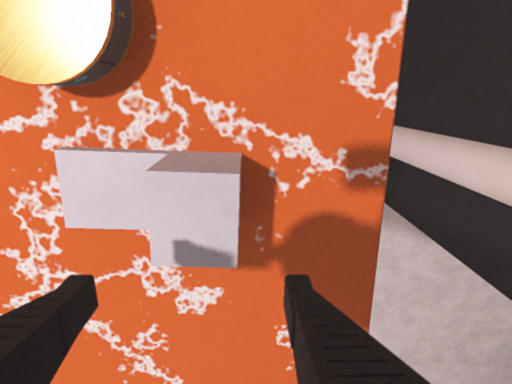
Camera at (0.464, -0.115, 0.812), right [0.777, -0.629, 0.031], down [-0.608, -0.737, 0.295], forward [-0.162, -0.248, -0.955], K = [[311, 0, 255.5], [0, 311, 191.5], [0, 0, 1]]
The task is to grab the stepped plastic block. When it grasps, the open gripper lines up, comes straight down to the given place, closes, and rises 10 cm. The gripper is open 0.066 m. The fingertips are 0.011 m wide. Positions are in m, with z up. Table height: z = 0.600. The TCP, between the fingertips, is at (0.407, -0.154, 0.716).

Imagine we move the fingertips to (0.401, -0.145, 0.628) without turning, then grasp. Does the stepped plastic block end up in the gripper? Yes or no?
Yes

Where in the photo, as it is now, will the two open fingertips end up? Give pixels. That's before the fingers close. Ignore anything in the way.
(145, 200) and (251, 201)

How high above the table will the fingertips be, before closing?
0.028 m

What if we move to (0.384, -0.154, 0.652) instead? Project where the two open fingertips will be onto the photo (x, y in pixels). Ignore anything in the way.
(121, 244) and (239, 244)

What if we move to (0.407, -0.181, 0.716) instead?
(152, 338) and (327, 337)
